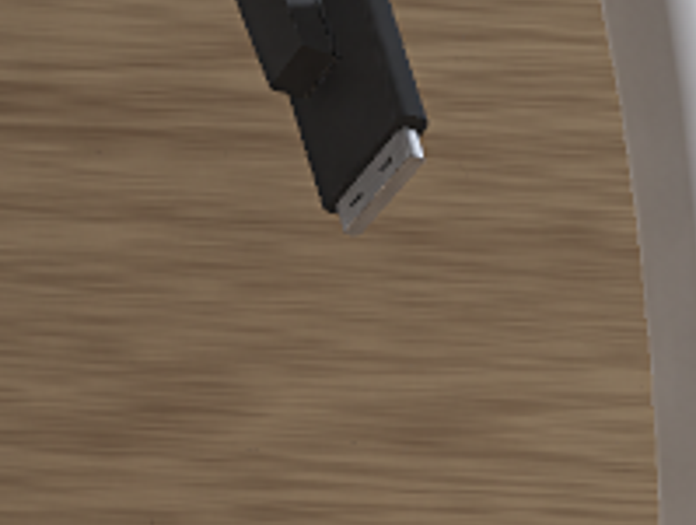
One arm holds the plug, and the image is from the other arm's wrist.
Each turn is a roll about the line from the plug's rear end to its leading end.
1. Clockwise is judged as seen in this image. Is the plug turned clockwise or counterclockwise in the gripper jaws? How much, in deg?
Counterclockwise, 5°
